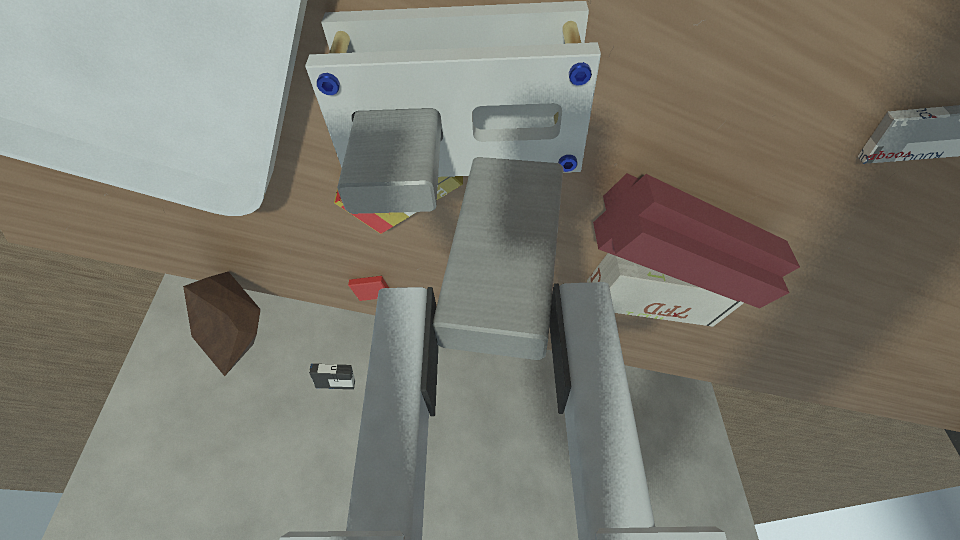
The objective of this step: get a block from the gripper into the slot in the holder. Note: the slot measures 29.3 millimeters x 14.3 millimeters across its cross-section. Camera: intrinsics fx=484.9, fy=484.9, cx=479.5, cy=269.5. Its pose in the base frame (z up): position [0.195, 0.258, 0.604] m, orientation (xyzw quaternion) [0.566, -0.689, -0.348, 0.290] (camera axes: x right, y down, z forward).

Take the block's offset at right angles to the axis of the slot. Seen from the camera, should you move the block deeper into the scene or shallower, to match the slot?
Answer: Shallower
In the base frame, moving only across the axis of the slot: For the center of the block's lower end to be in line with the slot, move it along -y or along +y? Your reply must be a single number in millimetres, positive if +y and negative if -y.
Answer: -1
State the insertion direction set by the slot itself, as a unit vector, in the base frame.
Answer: [0.00, 0.00, -1.00]
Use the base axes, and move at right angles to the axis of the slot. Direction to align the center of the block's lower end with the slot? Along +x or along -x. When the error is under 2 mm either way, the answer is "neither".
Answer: +x
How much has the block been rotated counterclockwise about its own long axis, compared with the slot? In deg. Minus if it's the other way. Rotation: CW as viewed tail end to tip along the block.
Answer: 0
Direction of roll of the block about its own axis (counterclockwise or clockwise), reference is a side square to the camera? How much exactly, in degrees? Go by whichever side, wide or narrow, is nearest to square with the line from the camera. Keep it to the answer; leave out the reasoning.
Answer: counterclockwise, 6°
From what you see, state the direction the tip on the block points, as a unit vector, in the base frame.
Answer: [-0.02, -0.16, -0.99]
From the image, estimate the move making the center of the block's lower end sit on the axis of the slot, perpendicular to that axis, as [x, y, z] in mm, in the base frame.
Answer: [2.9, -1.2, 0.0]
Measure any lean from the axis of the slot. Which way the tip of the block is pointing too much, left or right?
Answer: It points too much to the right.
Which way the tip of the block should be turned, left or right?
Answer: It should be turned to the left.
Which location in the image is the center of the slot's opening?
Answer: (516, 123)
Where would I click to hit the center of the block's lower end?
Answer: (517, 173)
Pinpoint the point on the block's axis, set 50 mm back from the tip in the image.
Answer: (494, 311)
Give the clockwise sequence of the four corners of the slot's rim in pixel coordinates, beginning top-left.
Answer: (471, 106), (563, 102), (559, 139), (473, 142)
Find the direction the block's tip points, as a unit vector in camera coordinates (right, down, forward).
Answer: [0.16, -0.81, 0.57]
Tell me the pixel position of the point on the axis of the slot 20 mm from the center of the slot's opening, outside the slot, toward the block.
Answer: (519, 164)
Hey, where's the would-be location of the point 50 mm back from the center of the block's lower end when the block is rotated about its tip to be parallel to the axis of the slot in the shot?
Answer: (527, 311)
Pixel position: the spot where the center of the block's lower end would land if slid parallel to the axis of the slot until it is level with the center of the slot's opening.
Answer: (514, 130)
